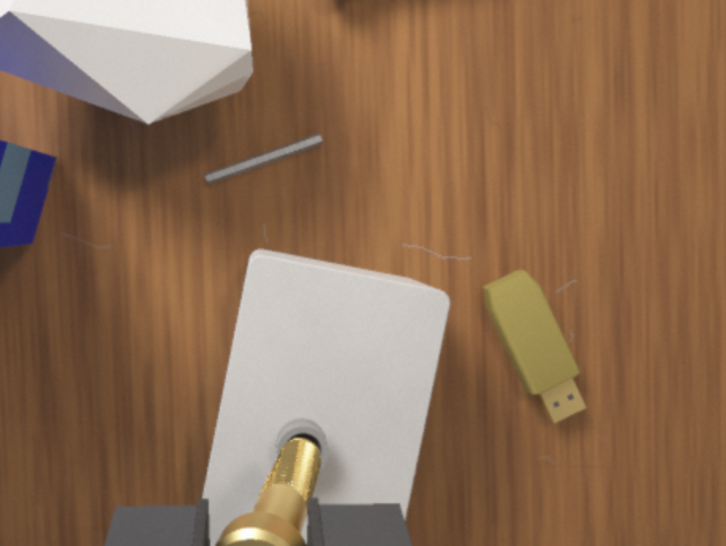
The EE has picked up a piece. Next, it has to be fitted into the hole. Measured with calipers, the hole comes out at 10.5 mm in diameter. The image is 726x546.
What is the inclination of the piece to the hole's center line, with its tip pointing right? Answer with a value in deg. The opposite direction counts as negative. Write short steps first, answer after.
Tip at (300, 458)
30 mm back along its center line: (279, 514)
If it were straight, that would be at (310, 516)
The difference has a component of 30.5 px left
At about 5.4 px/mm, that's 30.5 / 5.4 = 5.6 mm
Its rear end leans asin(5.6 / 30) = 11° that way, so its tip points right
Answer: 11

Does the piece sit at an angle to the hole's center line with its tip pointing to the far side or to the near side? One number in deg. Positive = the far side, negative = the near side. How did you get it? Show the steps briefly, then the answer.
Tip at (300, 458)
30 mm back along its center line: (279, 514)
If it were straight, that would be at (310, 516)
The difference has a component of 6.7 px to the near side
At about 5.31 px/mm, that's 6.7 / 5.31 = 1.3 mm
Its rear end leans asin(1.3 / 30) = 2° that way, so its tip points to the far side
Answer: 2

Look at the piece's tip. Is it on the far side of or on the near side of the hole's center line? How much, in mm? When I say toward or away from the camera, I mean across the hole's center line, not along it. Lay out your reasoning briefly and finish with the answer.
Tip at (300, 458), hole at (303, 452)
Gap along the axis ≈ 27.1 mm
Pushed straight in, it lands at (294, 423)
Its miss has a component of 30.2 px to the near side
Scale that way ≈ 3.66 px/mm
Offset = 30.2 / 3.66 = 8.3 mm
Answer: Near side, 8.3 mm

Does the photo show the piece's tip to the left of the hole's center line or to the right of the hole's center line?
Left

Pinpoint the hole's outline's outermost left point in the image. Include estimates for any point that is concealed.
(284, 455)

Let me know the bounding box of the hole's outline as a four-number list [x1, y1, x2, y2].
[283, 433, 322, 471]

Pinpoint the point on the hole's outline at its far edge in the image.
(306, 470)

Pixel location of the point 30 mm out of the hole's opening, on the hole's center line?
(311, 498)

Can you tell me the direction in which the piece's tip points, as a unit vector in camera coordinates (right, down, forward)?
[0.17, -0.03, 0.98]

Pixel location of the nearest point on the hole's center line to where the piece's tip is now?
(310, 492)
